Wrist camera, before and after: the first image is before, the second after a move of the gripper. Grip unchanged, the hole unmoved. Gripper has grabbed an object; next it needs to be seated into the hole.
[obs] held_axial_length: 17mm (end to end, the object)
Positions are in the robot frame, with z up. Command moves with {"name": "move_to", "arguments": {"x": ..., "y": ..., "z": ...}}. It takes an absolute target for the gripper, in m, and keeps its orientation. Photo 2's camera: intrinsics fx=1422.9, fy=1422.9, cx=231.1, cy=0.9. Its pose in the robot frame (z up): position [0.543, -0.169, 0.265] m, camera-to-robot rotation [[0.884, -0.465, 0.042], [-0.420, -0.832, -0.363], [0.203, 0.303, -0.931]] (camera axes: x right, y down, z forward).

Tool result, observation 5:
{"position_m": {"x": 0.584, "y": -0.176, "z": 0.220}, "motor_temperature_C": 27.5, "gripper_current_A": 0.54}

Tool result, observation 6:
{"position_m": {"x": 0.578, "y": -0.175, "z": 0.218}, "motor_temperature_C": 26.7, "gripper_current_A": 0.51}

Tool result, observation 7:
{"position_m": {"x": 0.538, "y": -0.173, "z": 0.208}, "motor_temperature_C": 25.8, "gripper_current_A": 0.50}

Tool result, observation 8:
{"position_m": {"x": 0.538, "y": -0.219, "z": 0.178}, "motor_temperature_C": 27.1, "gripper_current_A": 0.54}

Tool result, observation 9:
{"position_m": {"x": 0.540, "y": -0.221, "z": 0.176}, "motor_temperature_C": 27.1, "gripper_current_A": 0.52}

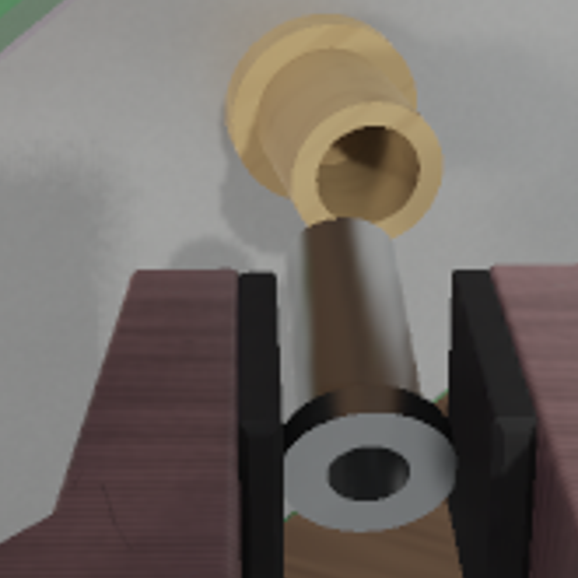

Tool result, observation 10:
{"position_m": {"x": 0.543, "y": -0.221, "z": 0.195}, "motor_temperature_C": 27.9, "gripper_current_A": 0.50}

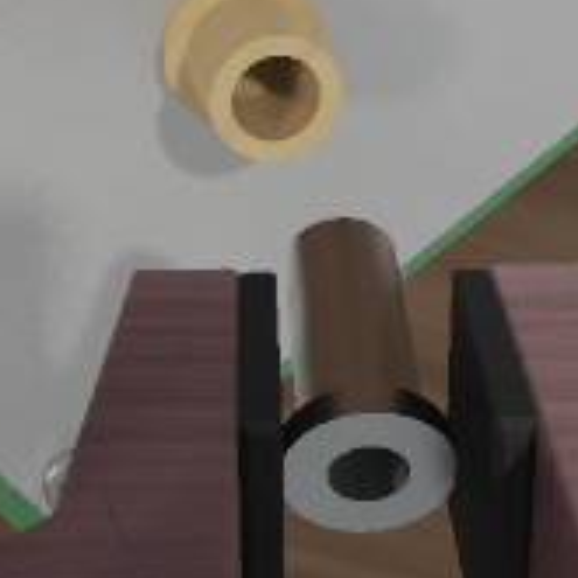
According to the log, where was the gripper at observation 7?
{"x": 0.538, "y": -0.173, "z": 0.208}

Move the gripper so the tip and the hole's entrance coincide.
{"name": "move_to", "arguments": {"x": 0.545, "y": -0.222, "z": 0.166}}

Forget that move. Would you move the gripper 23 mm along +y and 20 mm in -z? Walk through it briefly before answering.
Now at {"x": 0.543, "y": -0.221, "z": 0.195}
Move by {"x": 0.000, "y": 0.023, "z": -0.020}
x: 0.543 + 0.000 = 0.543
y: -0.221 + 0.023 = -0.198
z: 0.195 - 0.020 = 0.175
=> {"name": "move_to", "arguments": {"x": 0.543, "y": -0.198, "z": 0.175}}
